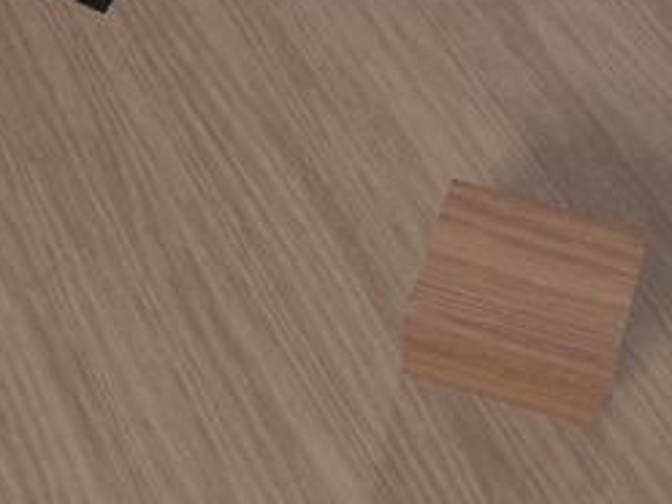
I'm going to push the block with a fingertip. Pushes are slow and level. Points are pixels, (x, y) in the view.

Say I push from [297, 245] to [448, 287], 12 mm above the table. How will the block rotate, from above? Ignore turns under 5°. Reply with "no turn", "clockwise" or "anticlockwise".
no turn
